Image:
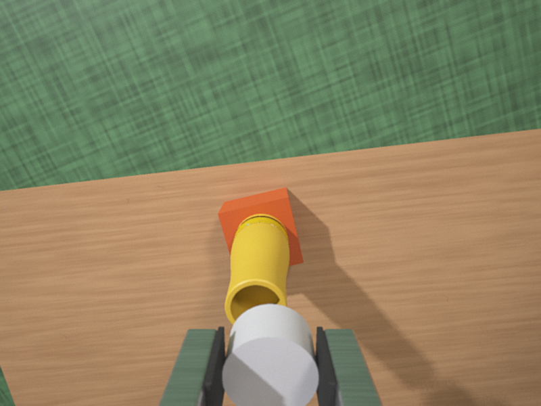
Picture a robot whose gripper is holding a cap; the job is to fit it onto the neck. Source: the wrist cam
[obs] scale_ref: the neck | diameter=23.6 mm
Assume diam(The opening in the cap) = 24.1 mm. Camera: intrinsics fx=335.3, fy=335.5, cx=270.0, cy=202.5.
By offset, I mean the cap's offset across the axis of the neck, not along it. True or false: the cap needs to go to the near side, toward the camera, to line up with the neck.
True
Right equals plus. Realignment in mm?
-5.9 mm
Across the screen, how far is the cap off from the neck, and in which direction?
5.9 mm to the right
